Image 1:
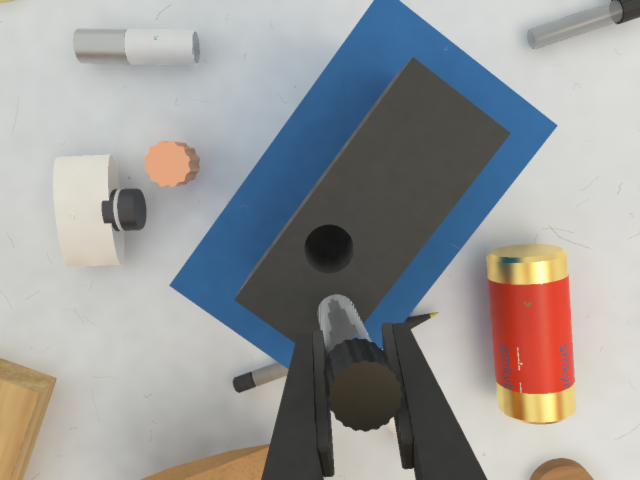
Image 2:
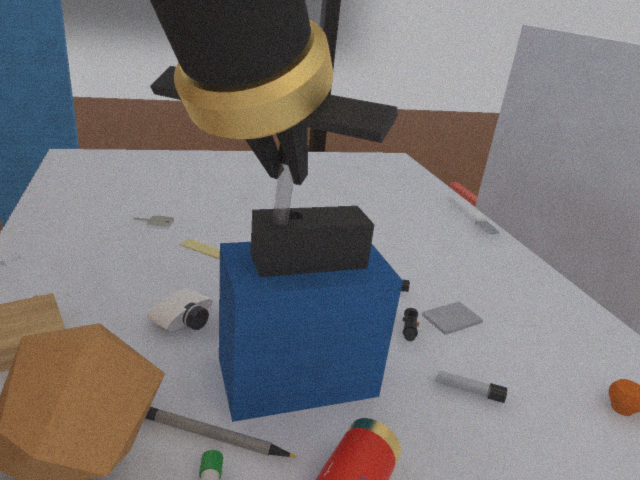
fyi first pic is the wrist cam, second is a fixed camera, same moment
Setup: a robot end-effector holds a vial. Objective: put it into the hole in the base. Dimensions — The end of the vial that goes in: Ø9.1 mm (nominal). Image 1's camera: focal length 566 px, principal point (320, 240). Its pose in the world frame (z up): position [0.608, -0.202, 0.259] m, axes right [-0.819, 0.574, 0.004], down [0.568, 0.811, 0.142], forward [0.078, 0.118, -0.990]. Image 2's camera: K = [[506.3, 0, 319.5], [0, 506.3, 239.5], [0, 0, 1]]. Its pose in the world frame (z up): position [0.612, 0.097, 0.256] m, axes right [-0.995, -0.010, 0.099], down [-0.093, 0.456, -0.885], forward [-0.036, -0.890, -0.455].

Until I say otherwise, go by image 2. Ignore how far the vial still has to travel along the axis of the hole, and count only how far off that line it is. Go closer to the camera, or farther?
Farther.
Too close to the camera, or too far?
Too close.
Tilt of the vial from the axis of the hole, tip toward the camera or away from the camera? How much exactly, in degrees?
Away, 1.7°
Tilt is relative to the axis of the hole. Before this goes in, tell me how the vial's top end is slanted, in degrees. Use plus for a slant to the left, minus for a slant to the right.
-2.9°
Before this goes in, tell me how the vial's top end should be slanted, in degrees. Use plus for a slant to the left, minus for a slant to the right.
+2.9°
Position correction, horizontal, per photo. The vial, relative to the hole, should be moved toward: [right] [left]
Right
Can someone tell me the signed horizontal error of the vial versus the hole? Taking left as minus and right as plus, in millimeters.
-7.7 mm
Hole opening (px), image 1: (329, 249)
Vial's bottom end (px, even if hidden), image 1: (336, 312)
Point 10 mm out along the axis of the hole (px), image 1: (330, 256)
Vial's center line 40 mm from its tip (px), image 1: (357, 374)
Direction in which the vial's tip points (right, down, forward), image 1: [-0.06, -0.13, 0.99]
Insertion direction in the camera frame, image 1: [0.00, -0.14, 0.99]
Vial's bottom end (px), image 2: (280, 222)
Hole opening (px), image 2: (293, 215)
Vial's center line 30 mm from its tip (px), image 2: (286, 174)
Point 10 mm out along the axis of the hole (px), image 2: (294, 200)
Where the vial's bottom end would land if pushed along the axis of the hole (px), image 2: (280, 223)
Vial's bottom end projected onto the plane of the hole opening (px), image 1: (336, 311)
